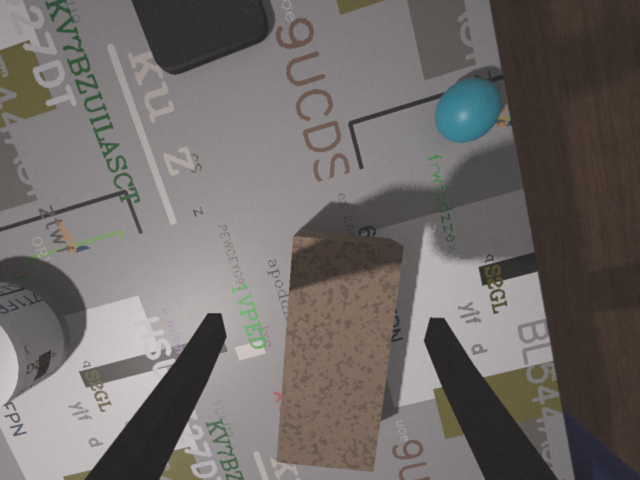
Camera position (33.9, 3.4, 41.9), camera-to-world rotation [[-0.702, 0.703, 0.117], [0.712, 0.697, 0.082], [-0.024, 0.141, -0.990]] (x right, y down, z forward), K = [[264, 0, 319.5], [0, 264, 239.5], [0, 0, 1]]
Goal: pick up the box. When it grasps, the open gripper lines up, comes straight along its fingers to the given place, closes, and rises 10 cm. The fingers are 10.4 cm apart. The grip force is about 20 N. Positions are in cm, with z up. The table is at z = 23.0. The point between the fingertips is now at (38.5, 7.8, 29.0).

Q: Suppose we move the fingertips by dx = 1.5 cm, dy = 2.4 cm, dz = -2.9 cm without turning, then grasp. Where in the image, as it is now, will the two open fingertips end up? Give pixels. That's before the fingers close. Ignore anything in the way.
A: (253, 344) and (417, 348)

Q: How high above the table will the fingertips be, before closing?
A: 3.2 cm

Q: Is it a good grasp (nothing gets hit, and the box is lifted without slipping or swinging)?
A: Yes.

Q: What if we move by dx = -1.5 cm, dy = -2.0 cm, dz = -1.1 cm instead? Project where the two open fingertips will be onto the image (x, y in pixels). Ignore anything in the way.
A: (222, 273) and (414, 277)
